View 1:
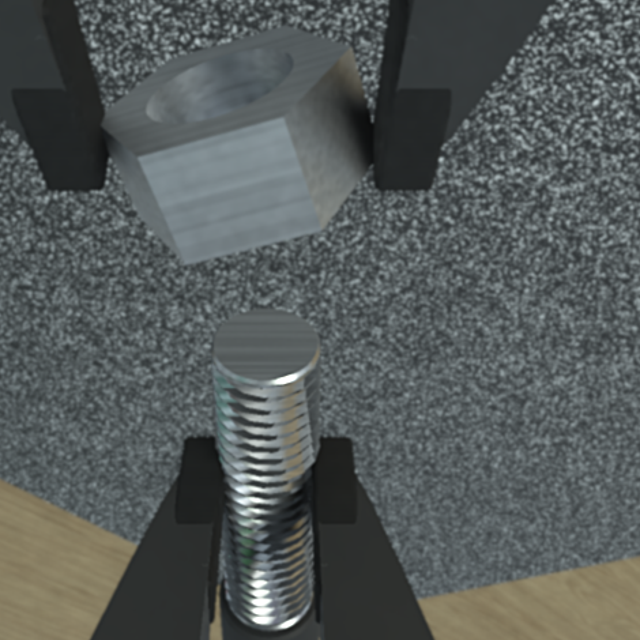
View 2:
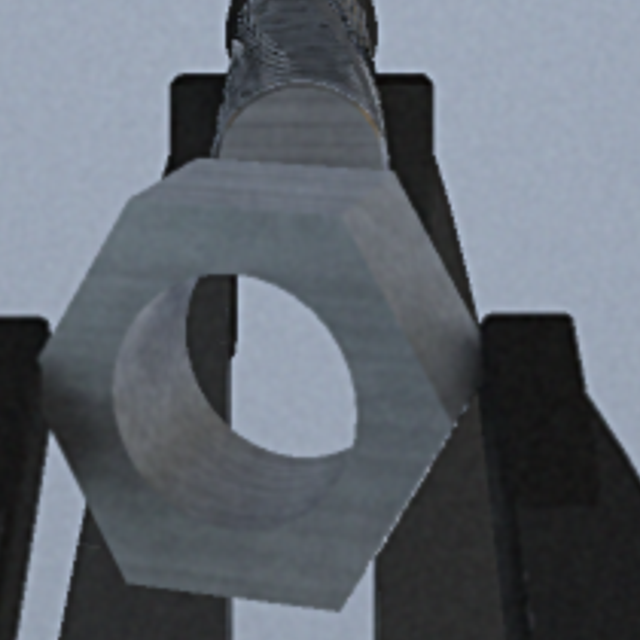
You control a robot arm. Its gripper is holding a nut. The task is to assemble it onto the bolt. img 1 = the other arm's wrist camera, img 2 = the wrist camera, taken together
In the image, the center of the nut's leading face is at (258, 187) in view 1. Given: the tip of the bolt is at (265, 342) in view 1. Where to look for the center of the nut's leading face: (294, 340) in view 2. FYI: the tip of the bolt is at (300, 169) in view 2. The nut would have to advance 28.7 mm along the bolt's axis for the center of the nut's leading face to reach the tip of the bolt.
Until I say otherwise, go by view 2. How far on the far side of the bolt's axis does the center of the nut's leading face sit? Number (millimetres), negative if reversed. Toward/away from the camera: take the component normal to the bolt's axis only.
+4.7
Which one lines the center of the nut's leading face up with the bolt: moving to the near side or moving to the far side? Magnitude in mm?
near side, 4.7 mm
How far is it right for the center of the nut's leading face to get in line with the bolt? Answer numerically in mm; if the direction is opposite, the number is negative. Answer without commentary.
+0.3
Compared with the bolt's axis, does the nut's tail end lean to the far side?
no
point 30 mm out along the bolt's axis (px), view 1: (262, 157)
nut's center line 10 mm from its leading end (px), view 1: (230, 112)
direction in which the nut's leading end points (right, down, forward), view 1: [0.29, 0.82, 0.48]
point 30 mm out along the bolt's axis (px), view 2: (299, 282)
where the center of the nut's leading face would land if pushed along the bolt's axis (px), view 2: (296, 222)
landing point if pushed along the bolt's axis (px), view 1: (262, 366)
